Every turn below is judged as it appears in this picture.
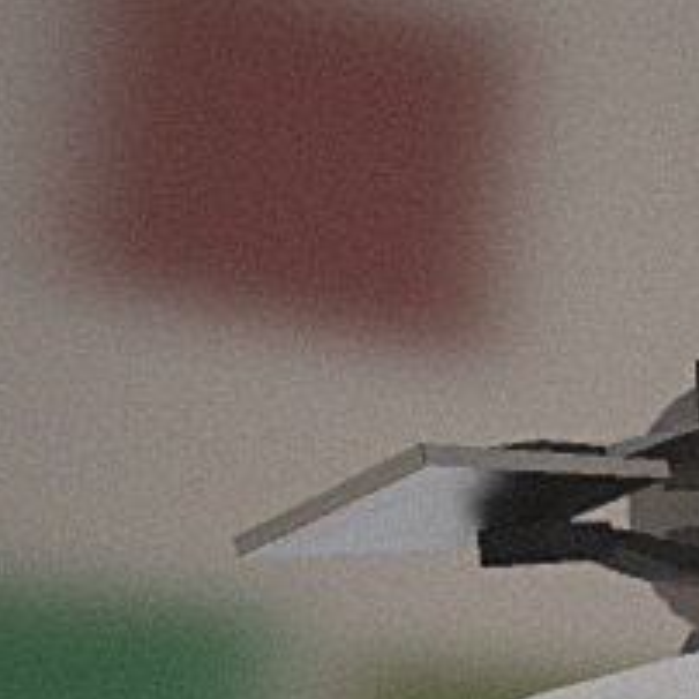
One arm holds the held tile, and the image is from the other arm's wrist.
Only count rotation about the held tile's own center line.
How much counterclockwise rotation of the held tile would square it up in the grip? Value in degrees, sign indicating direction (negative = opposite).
-14.5
